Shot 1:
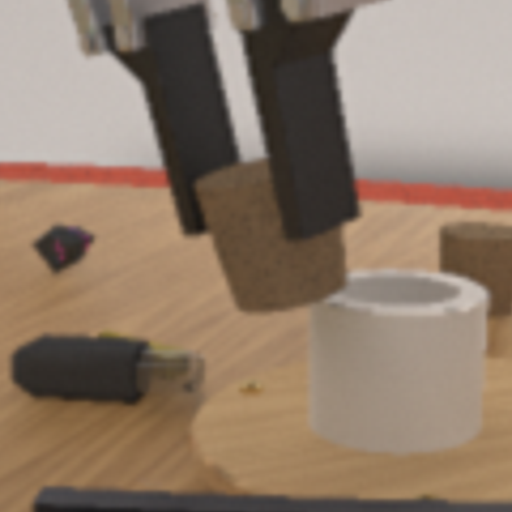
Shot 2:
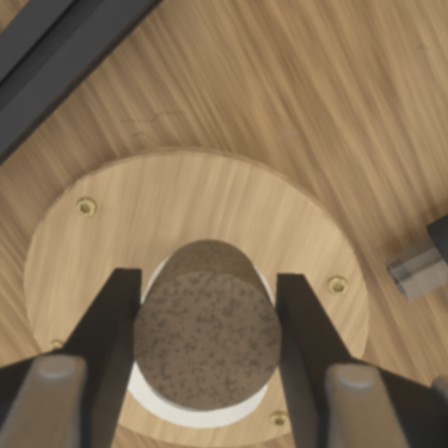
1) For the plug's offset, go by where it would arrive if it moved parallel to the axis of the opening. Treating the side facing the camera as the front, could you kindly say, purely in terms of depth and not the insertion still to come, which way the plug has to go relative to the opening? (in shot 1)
Toward the back
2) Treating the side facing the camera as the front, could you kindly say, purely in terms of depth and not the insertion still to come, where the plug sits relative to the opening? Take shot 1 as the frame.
In front of it
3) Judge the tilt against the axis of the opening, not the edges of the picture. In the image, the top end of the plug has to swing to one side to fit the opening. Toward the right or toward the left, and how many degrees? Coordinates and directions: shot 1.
Toward the right, 12.9°
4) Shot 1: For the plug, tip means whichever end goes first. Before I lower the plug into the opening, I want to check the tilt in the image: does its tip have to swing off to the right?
No
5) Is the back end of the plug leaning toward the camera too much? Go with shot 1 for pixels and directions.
Yes
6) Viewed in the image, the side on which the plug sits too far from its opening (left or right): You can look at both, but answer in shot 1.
Left
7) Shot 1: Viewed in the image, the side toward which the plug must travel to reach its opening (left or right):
Right
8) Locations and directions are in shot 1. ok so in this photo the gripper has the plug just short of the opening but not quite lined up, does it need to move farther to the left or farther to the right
farther to the right
